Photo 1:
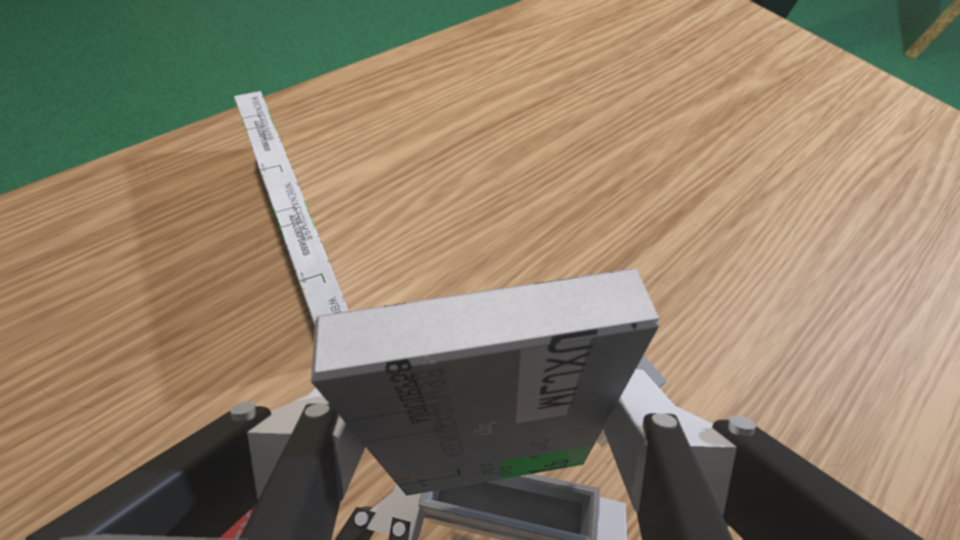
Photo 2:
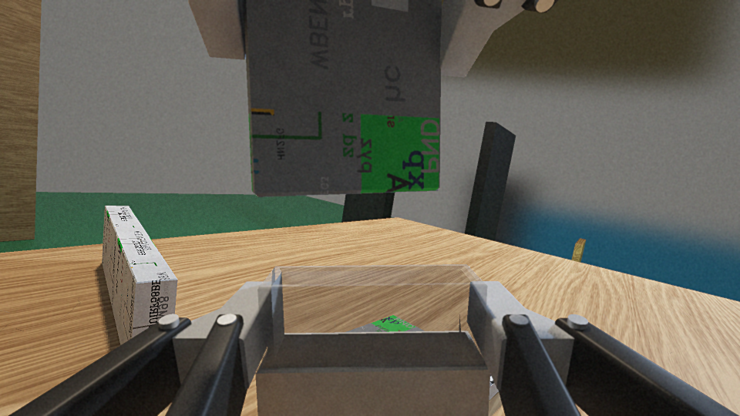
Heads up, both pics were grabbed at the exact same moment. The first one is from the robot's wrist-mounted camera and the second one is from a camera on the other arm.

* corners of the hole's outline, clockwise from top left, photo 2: (281,268), (461,266), (473,281), (270,283)
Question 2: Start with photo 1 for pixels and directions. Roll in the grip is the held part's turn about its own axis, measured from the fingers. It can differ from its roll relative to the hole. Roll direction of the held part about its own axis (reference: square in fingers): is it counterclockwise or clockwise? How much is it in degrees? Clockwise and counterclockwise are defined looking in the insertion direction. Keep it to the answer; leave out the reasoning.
counterclockwise, 10.6°
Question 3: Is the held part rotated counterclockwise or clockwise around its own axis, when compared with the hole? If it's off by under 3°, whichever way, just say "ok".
counterclockwise
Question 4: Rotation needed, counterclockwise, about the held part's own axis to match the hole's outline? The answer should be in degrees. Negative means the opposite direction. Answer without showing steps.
-20.8
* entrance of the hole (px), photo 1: (509,496)
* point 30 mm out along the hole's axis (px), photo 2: (371,176)
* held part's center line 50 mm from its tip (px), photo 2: (347,25)
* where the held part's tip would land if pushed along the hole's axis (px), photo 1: (494,475)
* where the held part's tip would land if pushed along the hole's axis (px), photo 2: (351,268)
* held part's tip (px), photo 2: (350,192)
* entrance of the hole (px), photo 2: (372,274)
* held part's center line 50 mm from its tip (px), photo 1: (489,407)
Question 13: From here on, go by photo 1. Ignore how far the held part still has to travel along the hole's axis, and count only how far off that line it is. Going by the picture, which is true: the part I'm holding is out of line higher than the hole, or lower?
higher
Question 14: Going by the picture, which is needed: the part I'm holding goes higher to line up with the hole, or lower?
lower
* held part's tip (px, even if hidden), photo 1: (492,461)
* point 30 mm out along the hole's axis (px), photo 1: (509,482)
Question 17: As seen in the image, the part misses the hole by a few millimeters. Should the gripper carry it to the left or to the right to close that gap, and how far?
To the right, 5.3 mm
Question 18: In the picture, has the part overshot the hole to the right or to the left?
It has overshot to the left.
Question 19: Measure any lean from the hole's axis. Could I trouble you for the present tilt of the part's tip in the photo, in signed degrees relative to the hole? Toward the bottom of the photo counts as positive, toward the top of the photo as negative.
+2.7°
